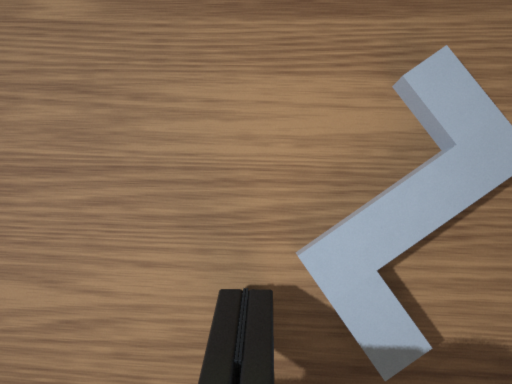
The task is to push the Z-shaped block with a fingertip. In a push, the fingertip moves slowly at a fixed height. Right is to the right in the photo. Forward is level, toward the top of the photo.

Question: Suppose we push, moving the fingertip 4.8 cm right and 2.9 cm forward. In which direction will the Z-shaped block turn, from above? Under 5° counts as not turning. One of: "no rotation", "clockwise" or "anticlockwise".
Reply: no rotation

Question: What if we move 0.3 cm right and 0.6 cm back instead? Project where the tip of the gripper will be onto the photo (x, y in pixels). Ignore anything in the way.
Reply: [252, 320]

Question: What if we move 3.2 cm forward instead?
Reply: [246, 226]

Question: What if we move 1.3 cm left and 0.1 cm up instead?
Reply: [214, 305]
